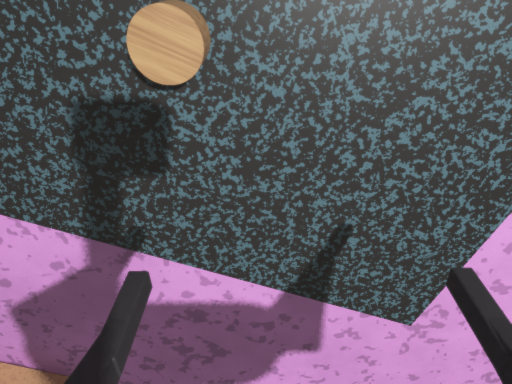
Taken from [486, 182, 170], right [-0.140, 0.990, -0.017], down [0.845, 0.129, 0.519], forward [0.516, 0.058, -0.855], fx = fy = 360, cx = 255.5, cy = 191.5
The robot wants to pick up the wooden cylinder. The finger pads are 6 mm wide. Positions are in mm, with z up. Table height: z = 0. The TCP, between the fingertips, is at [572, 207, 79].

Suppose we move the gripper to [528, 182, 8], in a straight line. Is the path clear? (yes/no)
yes
